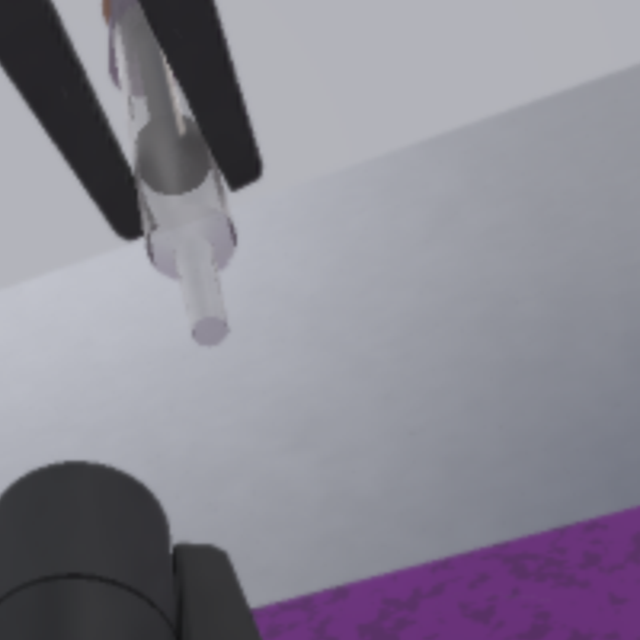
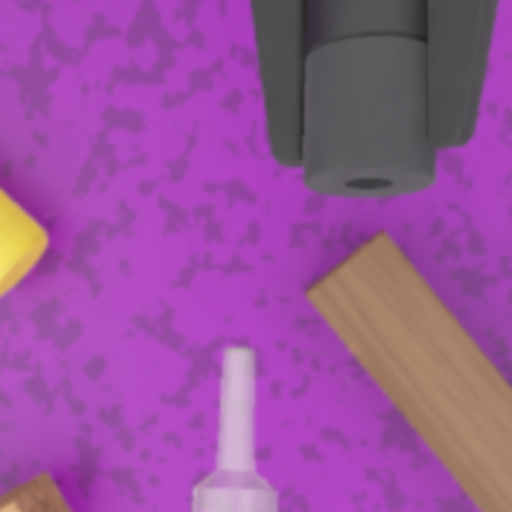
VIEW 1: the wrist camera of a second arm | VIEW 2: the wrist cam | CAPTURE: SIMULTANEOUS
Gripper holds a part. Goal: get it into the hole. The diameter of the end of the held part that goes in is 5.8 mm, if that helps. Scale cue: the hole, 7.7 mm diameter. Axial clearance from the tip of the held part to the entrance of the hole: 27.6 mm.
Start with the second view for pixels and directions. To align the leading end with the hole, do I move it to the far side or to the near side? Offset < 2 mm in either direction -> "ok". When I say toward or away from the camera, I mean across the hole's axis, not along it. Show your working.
The second view: leading end at [239, 350], hole at [368, 183]
The first view: leading end at [210, 331], hole at [78, 535]
Let g be the gap along the axis, d the offset away from the second view's camera, and s the offset to the right in the second view
s ≈ -19.9 mm
In the second view it looks 25.7 mm out along the axis: 0.97 g + 0.23 d + 0.01 s = 25.7
In the first view it looks 26.1 mm out along the axis: 0.6 g - 0.72 d - 0.35 s = 26.1
Solving: g = 27.6 mm, d = -3.6 mm
Final answer: far side
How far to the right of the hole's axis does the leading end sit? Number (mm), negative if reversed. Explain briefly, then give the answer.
Leading end at [239, 350], hole at [368, 183]
Gap along the axis ≈ 27.6 mm
Pushed straight in, it lands at [243, 179]
Its miss has a component of 125.5 px left
Scale that way ≈ 6.29 px/mm
Offset = 125.5 / 6.29 = 20.0 mm
Final answer: -20.0
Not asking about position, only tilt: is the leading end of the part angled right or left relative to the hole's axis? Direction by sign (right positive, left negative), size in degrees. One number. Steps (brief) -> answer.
Leading end at [239, 350]
20 mm back along its center line: [235, 477]
If it were straight, that would be at [236, 477]
The difference has a component of 0.5 px right
At about 6.38 px/mm, that's 0.5 / 6.38 = 0.1 mm
Its rear end leans asin(0.1 / 20) = 0° that way
Final answer: 0
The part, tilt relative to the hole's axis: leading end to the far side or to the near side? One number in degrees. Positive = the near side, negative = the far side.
-7
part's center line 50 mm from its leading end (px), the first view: [172, 152]
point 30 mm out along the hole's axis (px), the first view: [81, 398]
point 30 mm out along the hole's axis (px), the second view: [365, 369]
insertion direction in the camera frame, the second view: [0.03, -1.00, 0.04]
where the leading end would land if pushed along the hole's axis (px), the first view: [228, 451]
